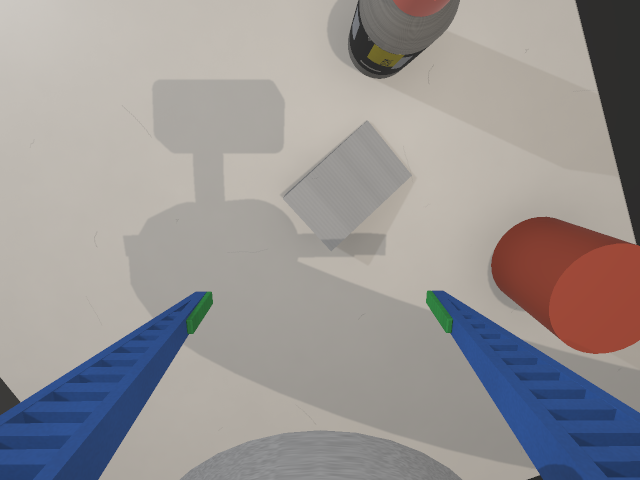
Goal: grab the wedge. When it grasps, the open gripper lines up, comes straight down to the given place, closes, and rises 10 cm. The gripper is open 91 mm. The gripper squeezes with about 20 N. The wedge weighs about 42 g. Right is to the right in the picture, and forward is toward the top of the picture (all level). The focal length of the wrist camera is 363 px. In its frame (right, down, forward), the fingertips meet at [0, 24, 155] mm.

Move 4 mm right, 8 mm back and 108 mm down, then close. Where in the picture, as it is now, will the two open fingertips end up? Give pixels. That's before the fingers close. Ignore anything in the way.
[261, 244] and [387, 244]

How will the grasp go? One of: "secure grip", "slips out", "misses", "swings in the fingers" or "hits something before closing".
slips out
